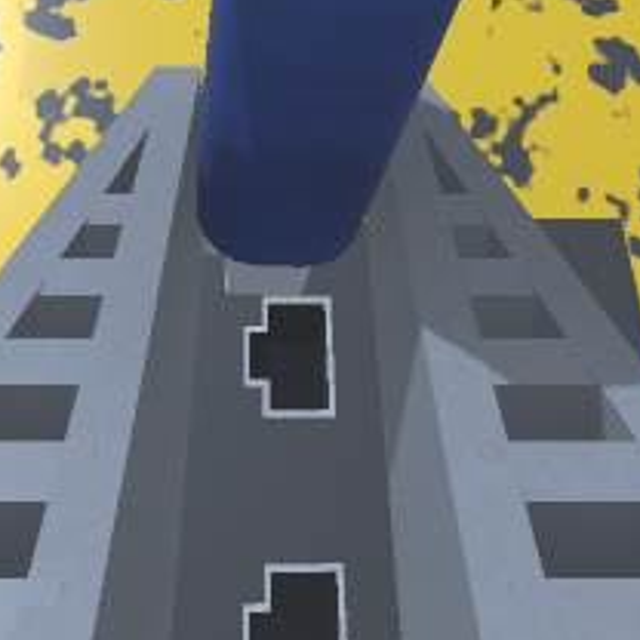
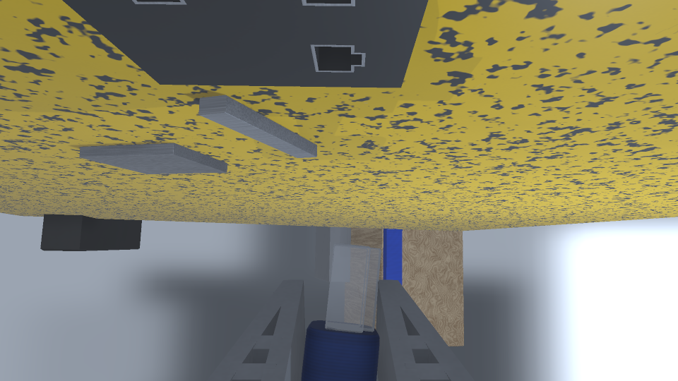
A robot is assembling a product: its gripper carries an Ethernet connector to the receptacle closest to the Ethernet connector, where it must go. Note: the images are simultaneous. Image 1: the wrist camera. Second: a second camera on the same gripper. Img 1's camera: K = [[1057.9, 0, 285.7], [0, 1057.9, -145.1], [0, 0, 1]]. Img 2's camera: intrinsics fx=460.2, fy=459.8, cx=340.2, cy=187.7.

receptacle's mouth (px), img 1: (298, 355)
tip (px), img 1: (263, 229)
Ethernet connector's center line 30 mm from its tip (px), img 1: (300, 73)
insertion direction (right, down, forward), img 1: [-0.02, 0.66, 0.75]
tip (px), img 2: (351, 246)
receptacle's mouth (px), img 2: (333, 59)
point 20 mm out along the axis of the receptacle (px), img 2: (331, 156)
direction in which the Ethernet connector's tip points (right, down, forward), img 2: [0.10, -0.98, 0.17]
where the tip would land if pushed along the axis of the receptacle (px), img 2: (355, 59)
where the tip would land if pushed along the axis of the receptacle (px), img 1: (261, 356)
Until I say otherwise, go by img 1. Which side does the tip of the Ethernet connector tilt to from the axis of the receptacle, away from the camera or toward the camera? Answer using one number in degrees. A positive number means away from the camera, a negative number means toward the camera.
2
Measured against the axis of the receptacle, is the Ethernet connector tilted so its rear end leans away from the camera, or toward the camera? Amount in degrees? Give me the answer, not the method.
toward, 2°
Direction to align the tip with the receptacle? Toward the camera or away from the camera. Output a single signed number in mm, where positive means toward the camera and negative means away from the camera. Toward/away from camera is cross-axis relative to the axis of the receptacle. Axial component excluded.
-0.4
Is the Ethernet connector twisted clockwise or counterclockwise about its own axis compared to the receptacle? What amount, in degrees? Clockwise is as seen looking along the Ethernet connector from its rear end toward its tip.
clockwise, 1°
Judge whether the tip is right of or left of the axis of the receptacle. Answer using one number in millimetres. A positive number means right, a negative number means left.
-4.3
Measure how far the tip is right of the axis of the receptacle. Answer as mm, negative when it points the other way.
-4.3
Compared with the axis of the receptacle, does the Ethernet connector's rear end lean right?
yes
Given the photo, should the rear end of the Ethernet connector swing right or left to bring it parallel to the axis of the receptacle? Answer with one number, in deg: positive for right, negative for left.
-5
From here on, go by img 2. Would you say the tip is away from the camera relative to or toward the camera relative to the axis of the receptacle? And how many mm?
toward, 0.2 mm
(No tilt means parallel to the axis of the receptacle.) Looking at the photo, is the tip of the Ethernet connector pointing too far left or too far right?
It's pointing too far right.
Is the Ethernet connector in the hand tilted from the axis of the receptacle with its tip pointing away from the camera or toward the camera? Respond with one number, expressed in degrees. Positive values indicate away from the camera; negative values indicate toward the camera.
2
